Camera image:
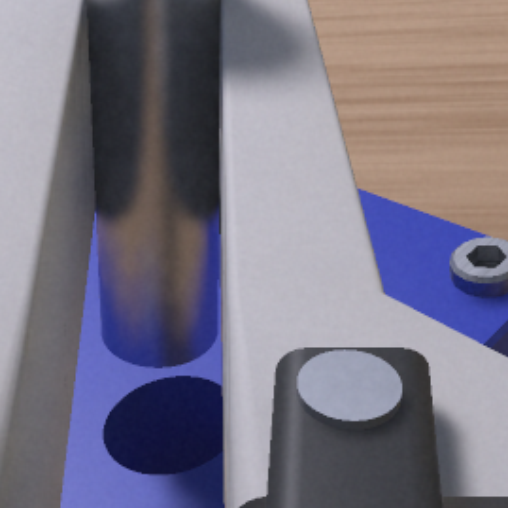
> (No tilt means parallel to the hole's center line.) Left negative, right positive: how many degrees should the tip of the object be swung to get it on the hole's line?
9°
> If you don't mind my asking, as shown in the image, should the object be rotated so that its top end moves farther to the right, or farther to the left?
Its top end should move 9° farther to the left.
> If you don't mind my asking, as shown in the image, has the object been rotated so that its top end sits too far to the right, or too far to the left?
Its top end sits 9° too far to the right.
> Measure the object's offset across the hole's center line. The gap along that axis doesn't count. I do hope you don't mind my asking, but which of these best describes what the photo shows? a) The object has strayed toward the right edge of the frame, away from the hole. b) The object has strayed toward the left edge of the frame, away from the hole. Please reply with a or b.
a
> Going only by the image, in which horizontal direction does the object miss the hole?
Rightward
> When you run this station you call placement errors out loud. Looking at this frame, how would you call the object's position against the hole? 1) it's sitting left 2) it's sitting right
2
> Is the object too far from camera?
Yes
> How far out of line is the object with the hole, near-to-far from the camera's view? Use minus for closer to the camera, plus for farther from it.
+2 mm
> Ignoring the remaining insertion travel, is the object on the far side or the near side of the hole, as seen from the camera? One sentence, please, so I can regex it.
It is on the far side.
